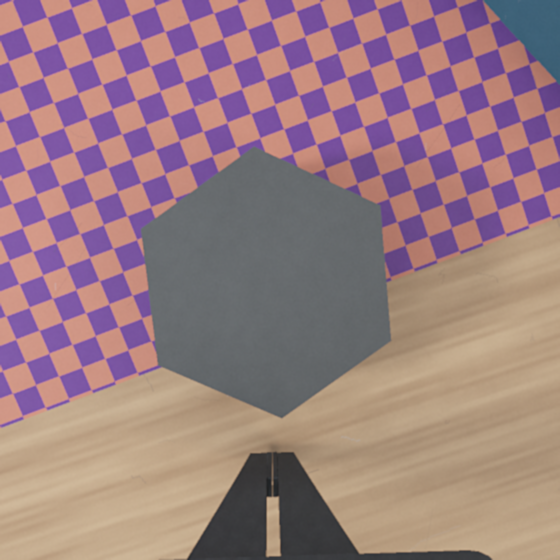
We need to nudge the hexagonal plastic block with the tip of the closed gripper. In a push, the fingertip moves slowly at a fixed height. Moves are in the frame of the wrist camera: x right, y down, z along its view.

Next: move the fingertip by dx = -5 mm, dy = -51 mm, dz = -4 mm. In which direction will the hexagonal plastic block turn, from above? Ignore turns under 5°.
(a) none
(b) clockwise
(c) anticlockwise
a
